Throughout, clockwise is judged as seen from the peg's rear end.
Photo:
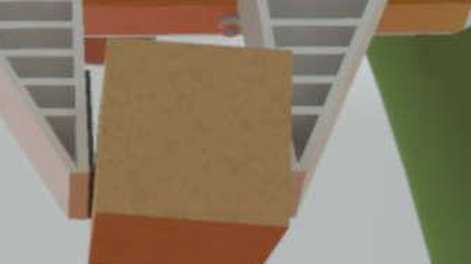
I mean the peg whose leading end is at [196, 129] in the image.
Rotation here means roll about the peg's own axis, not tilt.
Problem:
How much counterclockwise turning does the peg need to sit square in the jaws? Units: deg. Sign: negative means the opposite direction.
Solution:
-5
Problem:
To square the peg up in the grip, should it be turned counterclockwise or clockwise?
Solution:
Clockwise
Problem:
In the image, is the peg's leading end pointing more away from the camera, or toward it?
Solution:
Toward
